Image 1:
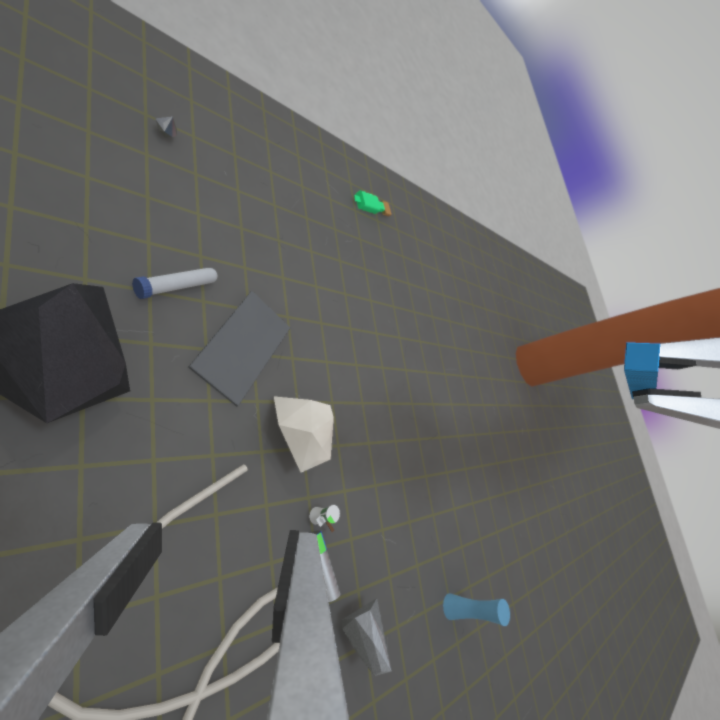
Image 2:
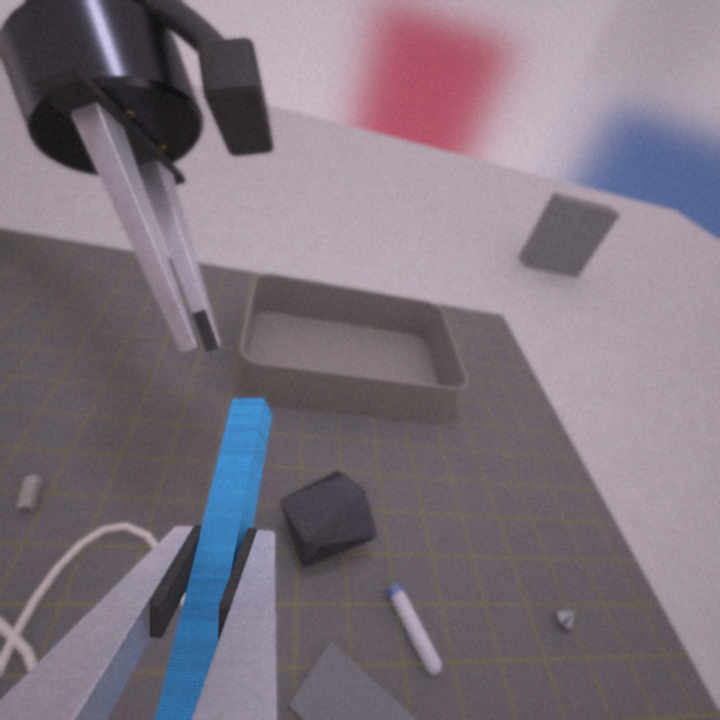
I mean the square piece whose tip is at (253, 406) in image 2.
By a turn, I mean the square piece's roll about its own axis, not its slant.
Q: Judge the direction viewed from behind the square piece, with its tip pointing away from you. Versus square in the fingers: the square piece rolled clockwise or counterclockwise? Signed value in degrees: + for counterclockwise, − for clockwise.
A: +10
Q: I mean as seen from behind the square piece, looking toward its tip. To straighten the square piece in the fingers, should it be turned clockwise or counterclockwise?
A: Clockwise
